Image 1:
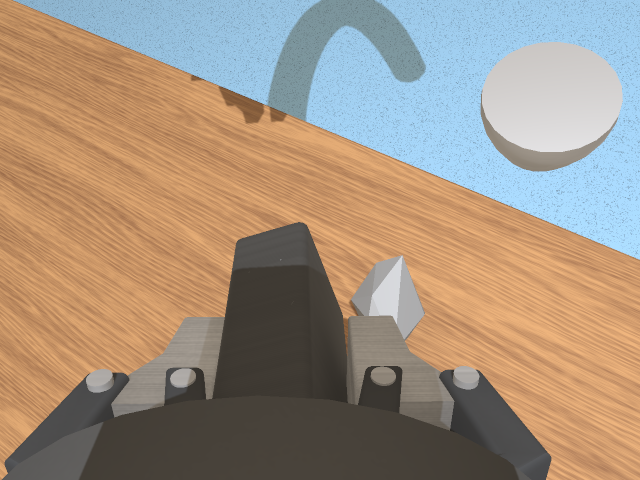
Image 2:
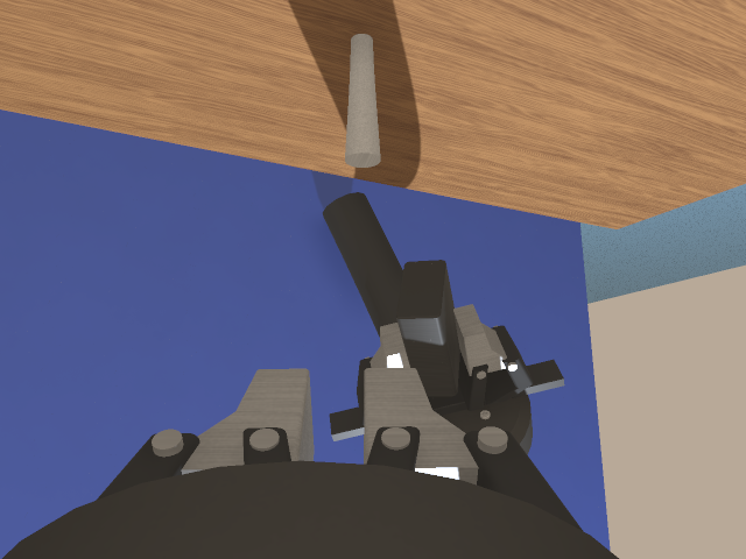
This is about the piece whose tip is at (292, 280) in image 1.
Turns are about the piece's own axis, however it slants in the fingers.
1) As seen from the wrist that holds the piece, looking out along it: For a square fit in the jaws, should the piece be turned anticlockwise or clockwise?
clockwise
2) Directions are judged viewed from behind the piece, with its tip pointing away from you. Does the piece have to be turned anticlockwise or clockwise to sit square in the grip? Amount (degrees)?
clockwise, 18 degrees
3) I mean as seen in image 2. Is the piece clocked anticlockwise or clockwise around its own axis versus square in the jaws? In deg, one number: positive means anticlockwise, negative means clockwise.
-18
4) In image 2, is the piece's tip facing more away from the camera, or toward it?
toward
